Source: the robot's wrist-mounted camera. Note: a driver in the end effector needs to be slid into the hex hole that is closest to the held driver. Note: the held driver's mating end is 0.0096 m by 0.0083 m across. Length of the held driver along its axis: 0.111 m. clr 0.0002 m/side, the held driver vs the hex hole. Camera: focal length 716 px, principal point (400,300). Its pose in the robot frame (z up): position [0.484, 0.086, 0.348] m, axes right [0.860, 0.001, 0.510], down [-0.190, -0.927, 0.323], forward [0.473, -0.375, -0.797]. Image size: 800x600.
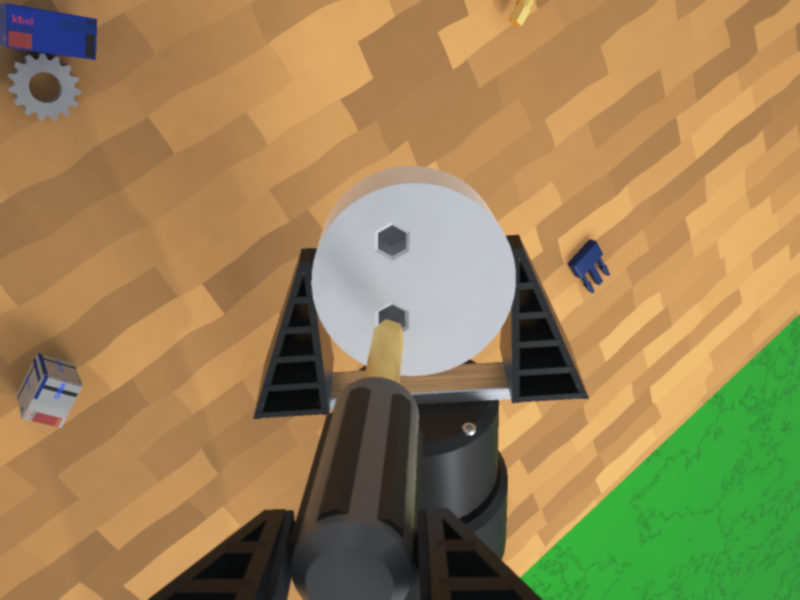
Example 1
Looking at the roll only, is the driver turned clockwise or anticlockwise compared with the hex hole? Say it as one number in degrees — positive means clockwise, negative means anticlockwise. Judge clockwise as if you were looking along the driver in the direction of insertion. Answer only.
-12
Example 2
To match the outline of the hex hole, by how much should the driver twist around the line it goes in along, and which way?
Clockwise, 12°.
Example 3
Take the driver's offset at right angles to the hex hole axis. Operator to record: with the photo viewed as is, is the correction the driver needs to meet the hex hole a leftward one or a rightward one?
Rightward
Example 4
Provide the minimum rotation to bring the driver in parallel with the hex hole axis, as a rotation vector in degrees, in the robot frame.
[1, 4, 1]
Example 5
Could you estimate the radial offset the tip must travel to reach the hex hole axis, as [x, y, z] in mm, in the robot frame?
[0.9, 1.7, 0.5]
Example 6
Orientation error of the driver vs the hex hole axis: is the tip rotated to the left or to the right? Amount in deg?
4 deg right
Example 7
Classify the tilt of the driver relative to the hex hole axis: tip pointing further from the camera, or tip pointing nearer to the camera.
further
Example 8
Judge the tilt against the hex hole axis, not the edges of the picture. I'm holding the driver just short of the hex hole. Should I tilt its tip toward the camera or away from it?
Toward the camera.
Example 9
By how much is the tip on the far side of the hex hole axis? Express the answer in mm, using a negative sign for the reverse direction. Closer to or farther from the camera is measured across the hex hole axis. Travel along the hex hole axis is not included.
1.6
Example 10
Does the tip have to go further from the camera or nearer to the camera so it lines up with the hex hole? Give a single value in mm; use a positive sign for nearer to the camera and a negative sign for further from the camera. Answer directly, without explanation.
1.6
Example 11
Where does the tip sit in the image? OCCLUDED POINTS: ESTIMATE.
(389,332)
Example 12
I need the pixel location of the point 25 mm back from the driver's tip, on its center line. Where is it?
(383,366)
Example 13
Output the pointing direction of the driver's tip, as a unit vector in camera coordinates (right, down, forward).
[0.04, -0.33, 0.94]
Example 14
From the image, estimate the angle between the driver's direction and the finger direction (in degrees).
3
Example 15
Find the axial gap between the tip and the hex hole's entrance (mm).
5.9
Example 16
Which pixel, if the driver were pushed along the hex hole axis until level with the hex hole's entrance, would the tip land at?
(388,325)
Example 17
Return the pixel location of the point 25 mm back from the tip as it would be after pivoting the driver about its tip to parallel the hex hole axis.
(390,368)
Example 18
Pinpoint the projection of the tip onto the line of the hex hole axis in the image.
(392,327)
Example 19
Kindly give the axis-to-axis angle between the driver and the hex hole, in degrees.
4
